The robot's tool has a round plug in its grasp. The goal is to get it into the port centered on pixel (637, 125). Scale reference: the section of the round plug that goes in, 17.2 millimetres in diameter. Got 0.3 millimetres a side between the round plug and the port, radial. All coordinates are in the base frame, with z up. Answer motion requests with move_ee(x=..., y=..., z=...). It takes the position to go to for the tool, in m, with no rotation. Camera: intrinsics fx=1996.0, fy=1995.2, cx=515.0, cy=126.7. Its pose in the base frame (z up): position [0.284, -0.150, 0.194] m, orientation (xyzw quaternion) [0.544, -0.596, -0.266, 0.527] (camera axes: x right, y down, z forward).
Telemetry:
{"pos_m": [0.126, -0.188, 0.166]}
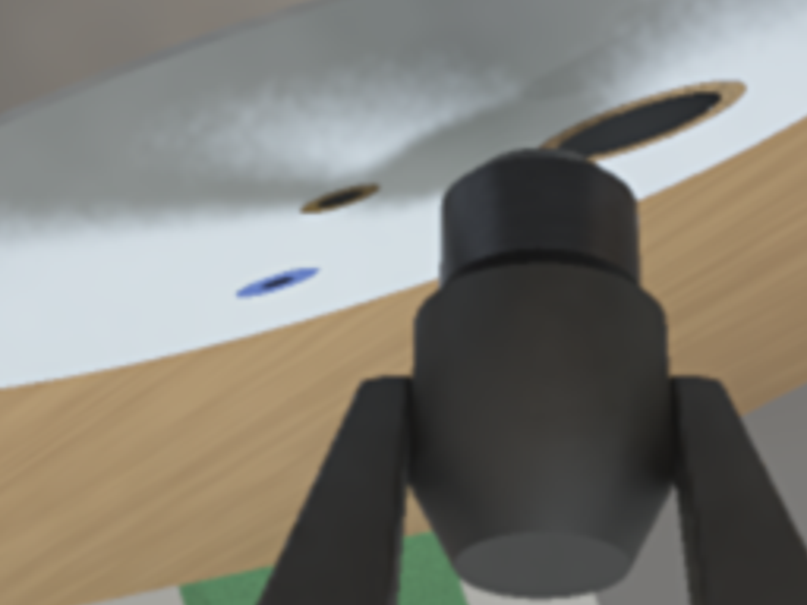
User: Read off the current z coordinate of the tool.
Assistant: 0.166

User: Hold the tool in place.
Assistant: move_ee(x=0.126, y=-0.188, z=0.166)
